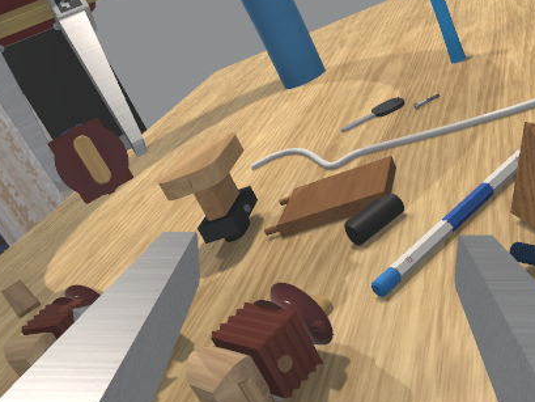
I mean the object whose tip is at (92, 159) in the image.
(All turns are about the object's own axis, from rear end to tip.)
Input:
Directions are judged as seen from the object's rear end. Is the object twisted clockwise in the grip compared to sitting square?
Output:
yes

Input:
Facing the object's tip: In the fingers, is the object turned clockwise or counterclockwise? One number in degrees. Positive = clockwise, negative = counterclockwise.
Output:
-4
